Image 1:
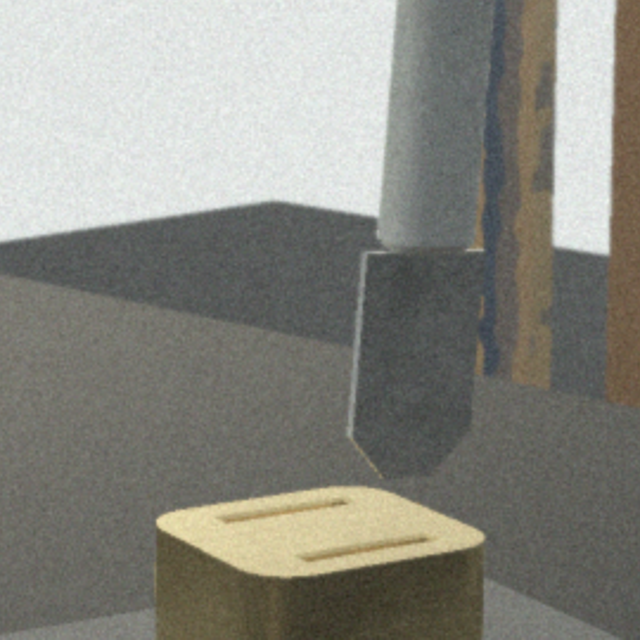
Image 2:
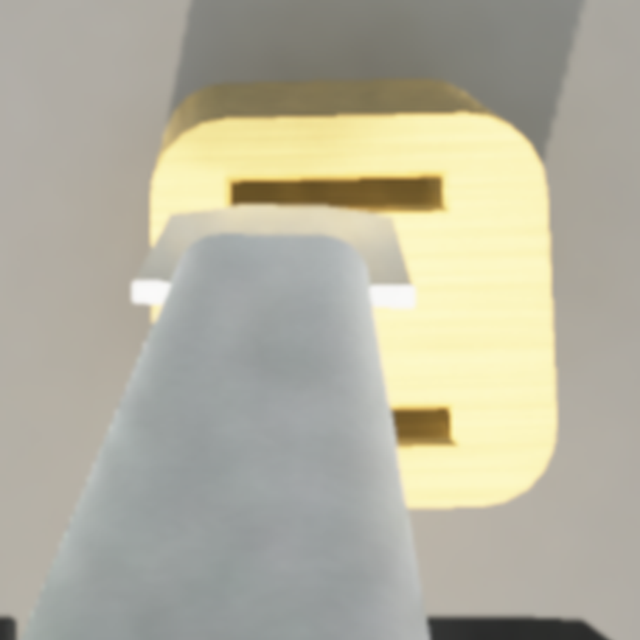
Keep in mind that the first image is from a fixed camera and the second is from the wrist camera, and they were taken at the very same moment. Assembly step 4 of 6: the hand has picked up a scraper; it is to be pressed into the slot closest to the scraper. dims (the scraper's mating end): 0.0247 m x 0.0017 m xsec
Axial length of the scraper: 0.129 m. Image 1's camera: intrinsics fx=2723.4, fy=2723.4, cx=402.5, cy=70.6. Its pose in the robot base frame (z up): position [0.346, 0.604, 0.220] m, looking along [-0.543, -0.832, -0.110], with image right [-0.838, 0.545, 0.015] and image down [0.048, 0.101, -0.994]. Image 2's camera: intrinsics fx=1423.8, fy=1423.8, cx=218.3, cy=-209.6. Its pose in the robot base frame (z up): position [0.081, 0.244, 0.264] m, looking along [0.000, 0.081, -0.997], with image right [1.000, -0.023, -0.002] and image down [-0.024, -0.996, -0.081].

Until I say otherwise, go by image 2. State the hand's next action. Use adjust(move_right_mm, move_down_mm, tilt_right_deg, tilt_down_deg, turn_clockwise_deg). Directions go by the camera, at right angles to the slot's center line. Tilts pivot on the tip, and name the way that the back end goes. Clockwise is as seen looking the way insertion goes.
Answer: adjust(7.3, 0.6, 4, 1, -1)
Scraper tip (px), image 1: (405, 477)
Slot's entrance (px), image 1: (367, 547)
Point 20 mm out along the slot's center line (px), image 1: (369, 436)
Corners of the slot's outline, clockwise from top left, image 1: (297, 555), (424, 534), (436, 539), (308, 560)
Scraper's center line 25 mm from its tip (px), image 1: (417, 339)
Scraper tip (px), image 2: (282, 209)
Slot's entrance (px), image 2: (337, 194)
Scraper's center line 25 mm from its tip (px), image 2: (277, 256)
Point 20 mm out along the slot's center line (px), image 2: (351, 230)
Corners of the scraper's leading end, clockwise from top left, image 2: (241, 205), (323, 206), (323, 213), (241, 212)
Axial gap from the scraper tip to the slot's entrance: 11.8 mm
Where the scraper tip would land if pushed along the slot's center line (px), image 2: (278, 189)
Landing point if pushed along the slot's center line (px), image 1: (404, 542)
